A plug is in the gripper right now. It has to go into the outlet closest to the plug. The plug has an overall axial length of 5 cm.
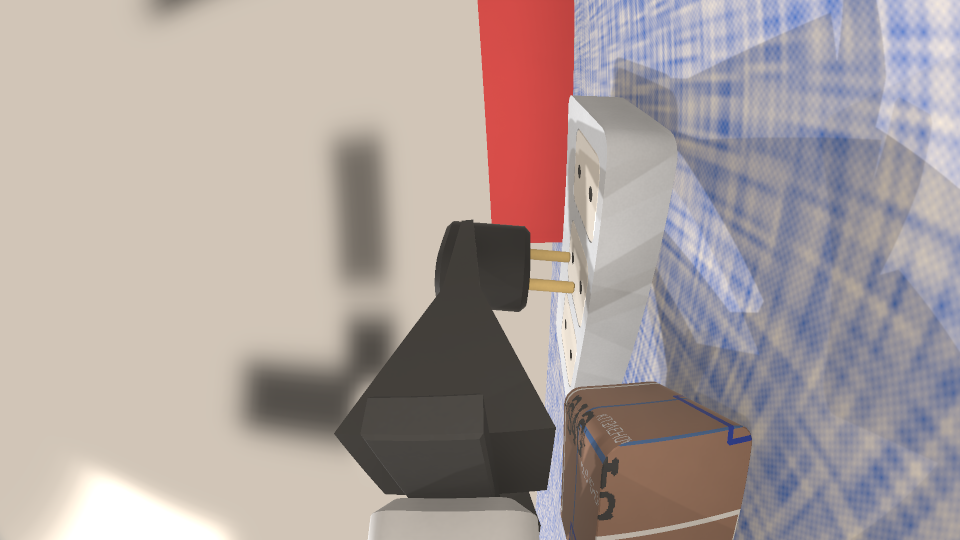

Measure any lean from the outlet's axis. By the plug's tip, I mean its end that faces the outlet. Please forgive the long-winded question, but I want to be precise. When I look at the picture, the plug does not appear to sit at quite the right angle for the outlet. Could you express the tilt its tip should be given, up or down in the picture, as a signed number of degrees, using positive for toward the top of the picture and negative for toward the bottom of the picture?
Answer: +6°

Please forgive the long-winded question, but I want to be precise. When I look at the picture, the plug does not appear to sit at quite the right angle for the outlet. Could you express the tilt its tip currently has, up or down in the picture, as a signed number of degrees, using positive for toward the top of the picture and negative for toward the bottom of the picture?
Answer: -6°

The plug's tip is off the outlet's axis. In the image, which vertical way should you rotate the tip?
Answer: Up
